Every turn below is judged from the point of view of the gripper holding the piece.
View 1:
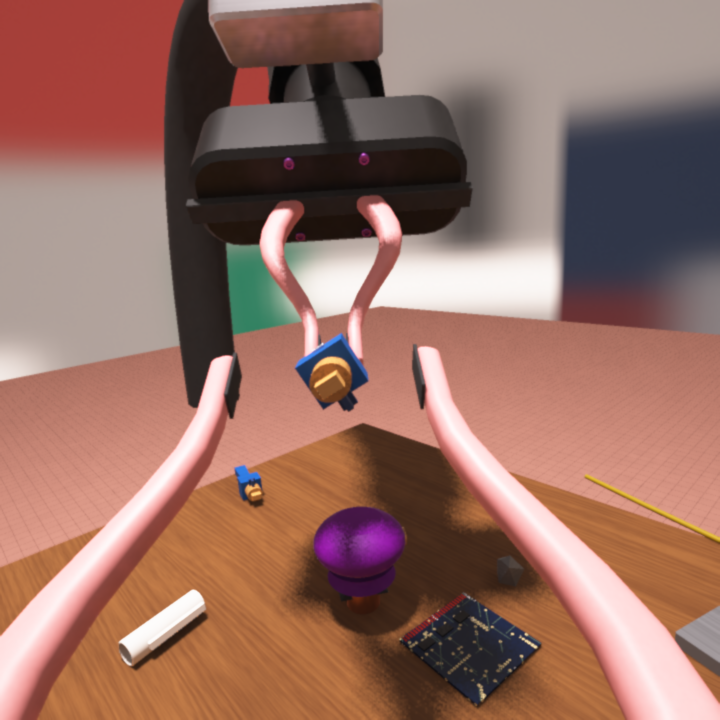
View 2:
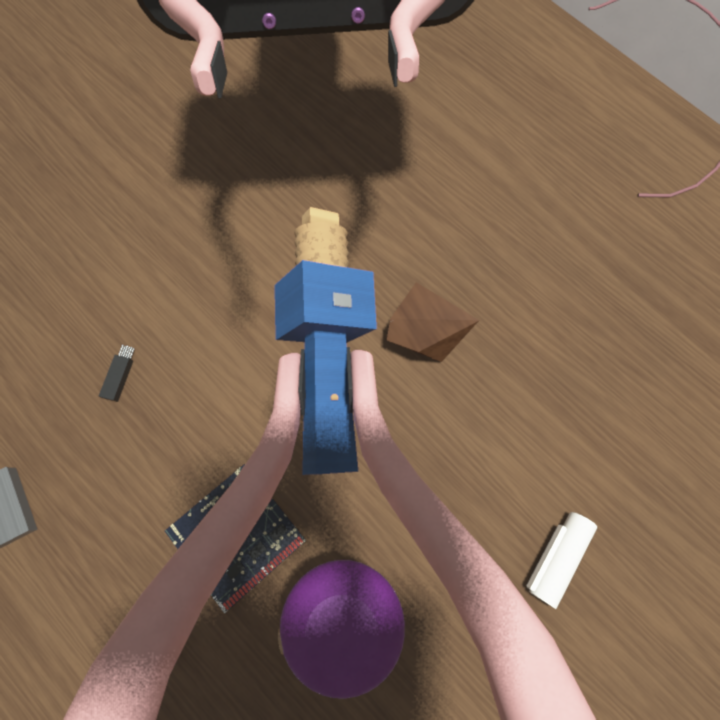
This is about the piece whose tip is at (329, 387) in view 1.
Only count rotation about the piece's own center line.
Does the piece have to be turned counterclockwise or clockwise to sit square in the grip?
counterclockwise
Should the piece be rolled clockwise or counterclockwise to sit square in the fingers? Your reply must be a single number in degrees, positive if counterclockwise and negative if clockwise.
29
